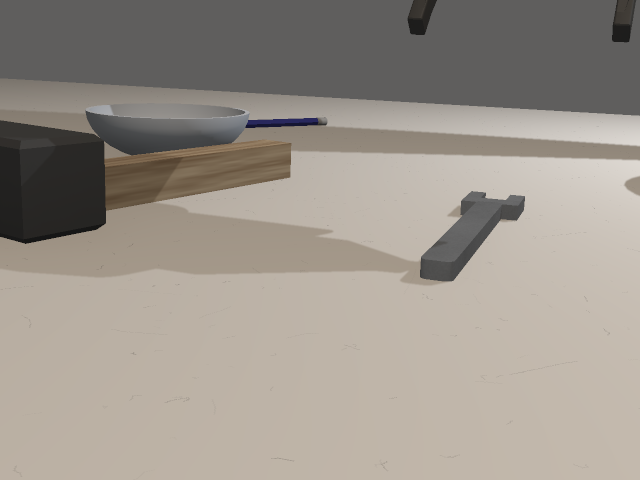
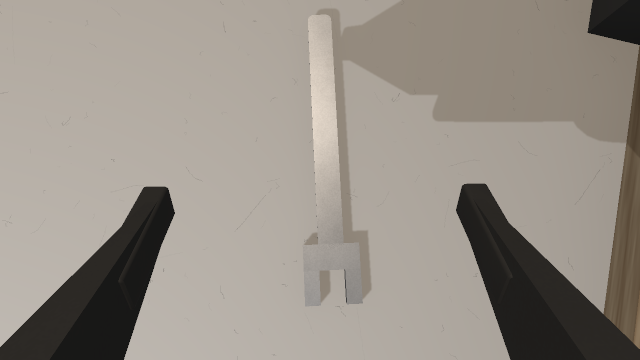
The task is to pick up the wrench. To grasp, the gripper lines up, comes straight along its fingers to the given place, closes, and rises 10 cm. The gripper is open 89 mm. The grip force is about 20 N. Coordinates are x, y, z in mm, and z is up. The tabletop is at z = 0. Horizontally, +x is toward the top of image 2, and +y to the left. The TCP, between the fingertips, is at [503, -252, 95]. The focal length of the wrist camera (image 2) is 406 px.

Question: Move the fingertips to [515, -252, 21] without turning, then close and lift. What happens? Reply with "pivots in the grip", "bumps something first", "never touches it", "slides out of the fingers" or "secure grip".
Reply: never touches it
